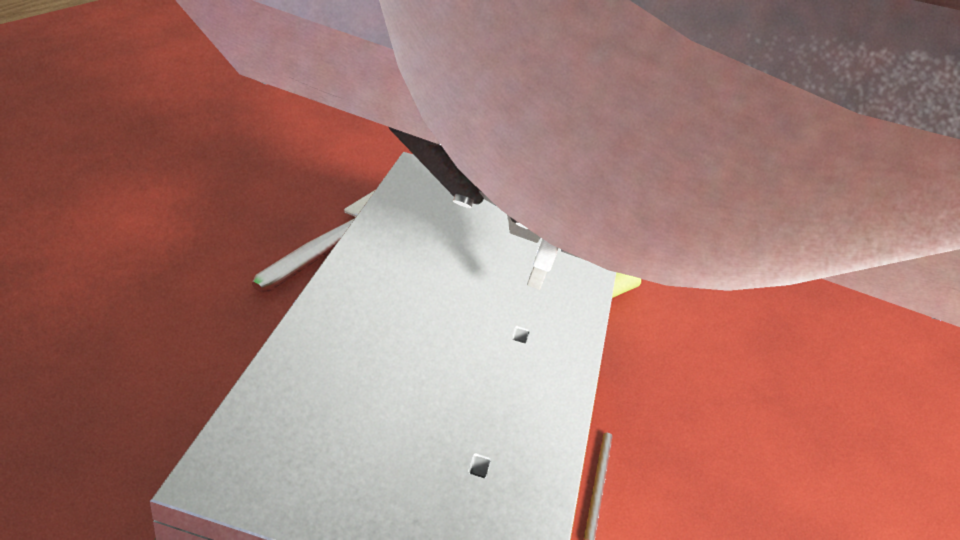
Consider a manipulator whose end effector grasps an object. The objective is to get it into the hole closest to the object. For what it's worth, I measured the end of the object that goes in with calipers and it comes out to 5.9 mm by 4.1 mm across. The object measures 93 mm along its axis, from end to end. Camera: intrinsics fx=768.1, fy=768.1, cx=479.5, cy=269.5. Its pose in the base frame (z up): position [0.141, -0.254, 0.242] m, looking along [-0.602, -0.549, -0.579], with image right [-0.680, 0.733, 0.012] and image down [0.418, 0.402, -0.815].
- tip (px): (535, 282)
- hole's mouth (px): (520, 334)
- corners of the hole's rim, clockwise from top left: (516, 326), (529, 330), (525, 343), (512, 339)
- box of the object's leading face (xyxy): [526, 274, 543, 290]
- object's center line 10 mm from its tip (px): (545, 255)
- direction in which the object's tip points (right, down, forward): [-0.25, 0.76, 0.60]
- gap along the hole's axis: 20 mm
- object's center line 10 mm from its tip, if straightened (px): (542, 255)
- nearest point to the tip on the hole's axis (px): (534, 285)
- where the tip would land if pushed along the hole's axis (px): (521, 331)
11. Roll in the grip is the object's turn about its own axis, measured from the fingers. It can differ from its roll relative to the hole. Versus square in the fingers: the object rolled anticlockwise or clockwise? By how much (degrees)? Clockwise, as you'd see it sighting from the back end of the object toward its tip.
clockwise, 1°
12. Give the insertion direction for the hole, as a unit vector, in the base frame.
[0.08, -0.14, -0.99]
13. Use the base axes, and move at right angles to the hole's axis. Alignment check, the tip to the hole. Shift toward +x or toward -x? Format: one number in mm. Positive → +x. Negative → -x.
1
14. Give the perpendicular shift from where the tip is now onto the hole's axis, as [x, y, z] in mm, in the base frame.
[1.3, 0.8, 0.0]
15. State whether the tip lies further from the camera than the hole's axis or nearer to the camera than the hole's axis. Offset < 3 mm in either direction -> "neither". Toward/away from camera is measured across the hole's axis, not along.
neither
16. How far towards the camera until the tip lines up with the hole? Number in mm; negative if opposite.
2
